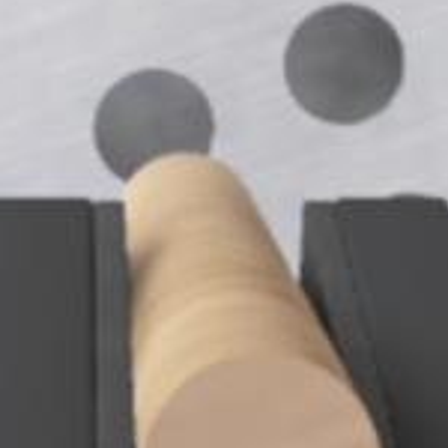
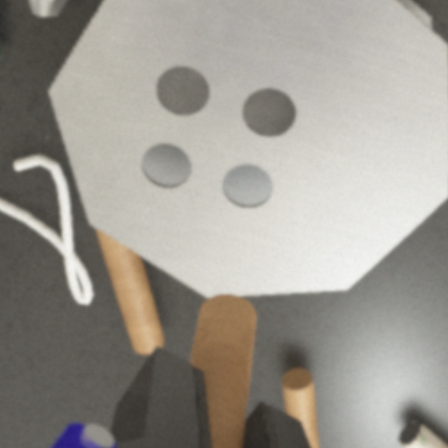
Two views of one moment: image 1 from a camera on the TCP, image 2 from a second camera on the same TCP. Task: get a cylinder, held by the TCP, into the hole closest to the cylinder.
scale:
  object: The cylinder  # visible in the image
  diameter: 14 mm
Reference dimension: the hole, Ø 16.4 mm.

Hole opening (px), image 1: [154, 129]
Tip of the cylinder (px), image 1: [186, 223]
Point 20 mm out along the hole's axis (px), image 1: [161, 153]
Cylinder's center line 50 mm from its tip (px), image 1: [229, 365]
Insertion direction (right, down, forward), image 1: [0.00, -0.05, 1.00]
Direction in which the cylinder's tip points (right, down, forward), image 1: [0.00, -0.05, 1.00]
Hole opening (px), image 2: [247, 186]
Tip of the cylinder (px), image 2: [227, 315]
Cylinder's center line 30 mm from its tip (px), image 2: [214, 406]
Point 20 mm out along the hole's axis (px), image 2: [243, 220]
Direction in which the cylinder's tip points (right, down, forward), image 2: [0.17, -0.62, 0.77]
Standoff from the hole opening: 63.8 mm
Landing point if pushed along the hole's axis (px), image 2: [246, 186]
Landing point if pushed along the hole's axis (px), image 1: [158, 128]
